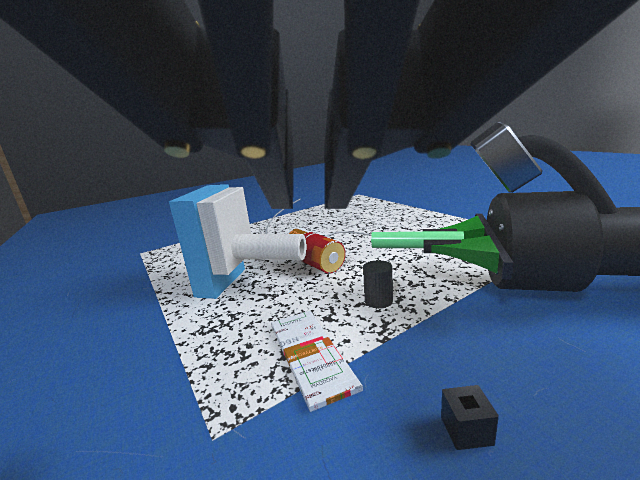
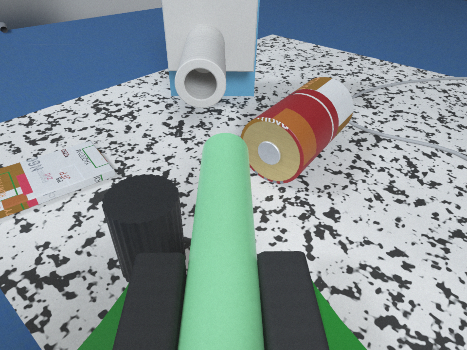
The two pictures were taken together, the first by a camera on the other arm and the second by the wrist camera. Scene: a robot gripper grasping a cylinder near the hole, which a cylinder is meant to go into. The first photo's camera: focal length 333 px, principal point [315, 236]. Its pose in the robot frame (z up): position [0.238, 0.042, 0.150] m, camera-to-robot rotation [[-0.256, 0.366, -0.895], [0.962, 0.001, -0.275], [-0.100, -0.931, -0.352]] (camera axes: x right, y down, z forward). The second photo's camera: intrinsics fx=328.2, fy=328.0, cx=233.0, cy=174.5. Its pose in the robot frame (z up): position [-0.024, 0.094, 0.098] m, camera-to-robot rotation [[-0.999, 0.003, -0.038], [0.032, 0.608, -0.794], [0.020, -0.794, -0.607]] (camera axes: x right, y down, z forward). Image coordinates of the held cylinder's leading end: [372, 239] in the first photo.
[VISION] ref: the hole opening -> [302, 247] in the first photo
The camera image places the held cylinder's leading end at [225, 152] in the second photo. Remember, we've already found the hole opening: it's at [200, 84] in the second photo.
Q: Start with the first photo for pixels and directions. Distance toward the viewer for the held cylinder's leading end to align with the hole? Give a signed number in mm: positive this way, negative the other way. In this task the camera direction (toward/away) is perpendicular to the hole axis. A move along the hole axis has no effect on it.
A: +8

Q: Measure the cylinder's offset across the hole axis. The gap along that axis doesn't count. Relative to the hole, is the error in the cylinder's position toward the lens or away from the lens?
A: Away from the lens

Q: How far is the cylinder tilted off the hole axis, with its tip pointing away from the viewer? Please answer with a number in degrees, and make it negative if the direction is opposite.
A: +1
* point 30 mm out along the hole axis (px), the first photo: [336, 247]
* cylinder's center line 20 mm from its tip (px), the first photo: [396, 240]
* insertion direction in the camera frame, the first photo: [-0.96, 0.00, 0.27]
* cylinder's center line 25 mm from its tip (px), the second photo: [224, 209]
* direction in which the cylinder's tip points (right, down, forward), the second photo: [-0.01, -0.60, 0.80]
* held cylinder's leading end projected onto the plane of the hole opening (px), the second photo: [223, 78]
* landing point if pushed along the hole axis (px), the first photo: [305, 239]

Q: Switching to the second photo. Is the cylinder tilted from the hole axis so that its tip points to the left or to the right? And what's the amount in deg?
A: right, 1°

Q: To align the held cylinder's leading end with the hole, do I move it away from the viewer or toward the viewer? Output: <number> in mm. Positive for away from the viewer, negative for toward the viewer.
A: +3

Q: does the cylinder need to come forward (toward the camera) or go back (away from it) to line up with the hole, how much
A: back, 3 mm
